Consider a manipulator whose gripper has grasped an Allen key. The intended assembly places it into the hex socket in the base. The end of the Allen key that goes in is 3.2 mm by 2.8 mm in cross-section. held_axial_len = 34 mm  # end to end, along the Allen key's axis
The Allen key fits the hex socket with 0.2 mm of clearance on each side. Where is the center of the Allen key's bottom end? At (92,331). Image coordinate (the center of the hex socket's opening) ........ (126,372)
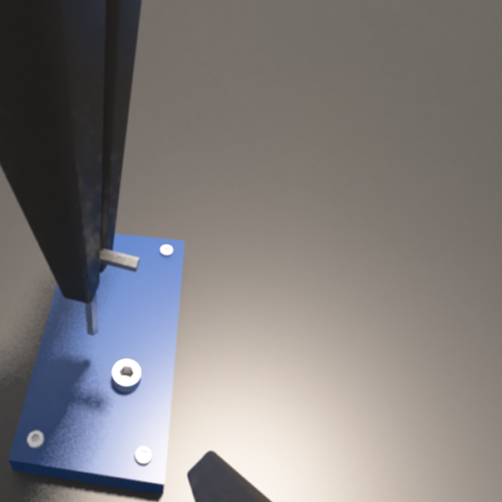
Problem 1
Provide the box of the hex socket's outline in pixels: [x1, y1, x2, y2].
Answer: [120, 366, 133, 378]

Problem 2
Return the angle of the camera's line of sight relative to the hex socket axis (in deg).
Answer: 27°

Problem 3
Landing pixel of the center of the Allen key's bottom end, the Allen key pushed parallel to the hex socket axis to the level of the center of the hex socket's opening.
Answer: (93,347)

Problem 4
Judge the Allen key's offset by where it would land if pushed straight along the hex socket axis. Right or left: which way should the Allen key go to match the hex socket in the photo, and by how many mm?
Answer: Right, 8.2 mm

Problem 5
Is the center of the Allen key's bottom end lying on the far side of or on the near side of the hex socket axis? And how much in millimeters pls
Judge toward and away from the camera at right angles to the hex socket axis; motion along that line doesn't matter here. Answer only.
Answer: Far side, 8.0 mm

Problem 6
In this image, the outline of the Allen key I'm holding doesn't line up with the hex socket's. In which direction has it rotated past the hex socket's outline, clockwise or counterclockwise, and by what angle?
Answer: Clockwise, 9°.

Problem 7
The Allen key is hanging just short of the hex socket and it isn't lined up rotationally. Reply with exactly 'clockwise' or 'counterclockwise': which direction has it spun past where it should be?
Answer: clockwise
